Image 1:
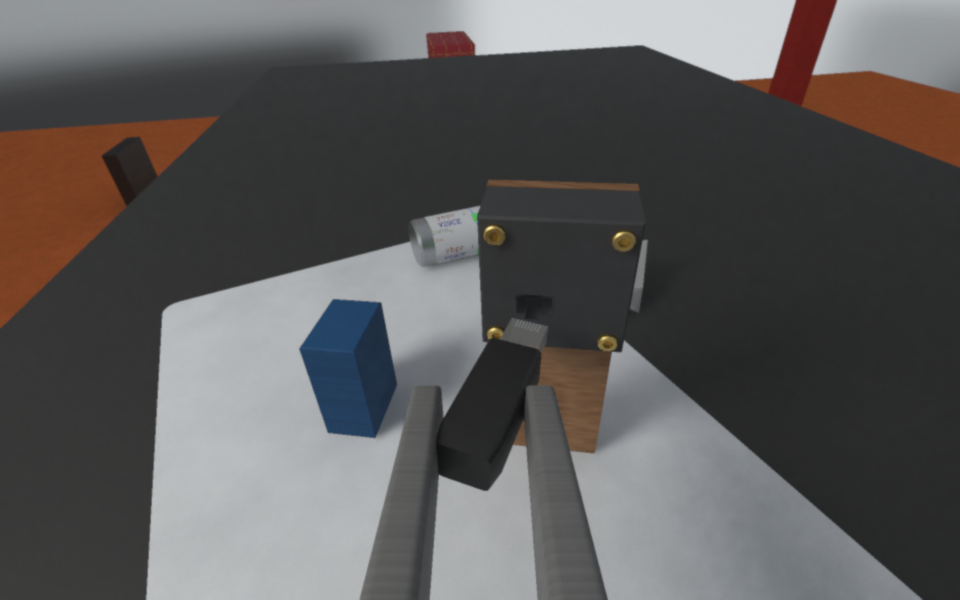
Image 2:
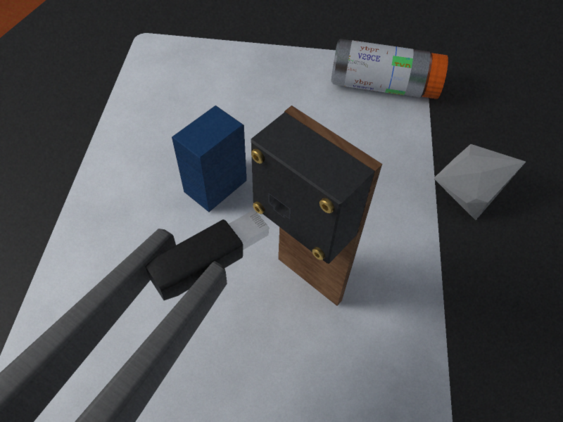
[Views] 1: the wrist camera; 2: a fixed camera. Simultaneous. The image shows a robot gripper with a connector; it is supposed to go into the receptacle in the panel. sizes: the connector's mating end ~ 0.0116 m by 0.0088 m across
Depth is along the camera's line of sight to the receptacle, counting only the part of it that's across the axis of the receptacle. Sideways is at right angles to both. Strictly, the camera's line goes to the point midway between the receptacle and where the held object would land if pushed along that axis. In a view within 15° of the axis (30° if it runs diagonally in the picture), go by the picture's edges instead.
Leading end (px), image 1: [529, 329]
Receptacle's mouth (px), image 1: [533, 305]
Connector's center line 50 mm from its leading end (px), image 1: [468, 454]
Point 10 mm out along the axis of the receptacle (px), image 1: [531, 324]
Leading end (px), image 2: [261, 222]
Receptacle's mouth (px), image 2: [279, 206]
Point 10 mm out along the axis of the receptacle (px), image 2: [264, 219]
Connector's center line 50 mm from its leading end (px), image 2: [163, 278]
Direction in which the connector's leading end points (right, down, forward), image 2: [0.81, -0.46, 0.37]
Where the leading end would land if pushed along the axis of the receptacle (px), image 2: [278, 206]
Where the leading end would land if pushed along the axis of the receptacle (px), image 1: [531, 308]

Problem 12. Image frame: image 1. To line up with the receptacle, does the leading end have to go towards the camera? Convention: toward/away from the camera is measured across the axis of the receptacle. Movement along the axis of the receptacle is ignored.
Yes

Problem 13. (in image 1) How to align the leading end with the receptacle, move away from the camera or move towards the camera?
Towards

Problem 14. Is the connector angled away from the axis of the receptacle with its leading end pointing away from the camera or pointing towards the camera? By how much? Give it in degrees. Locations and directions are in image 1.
Away, 1 degree

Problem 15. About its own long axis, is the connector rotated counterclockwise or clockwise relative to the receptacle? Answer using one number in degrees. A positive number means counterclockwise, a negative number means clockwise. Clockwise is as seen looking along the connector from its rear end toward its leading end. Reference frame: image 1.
-2

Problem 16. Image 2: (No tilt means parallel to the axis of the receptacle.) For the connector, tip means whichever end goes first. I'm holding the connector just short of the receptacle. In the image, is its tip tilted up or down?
Down
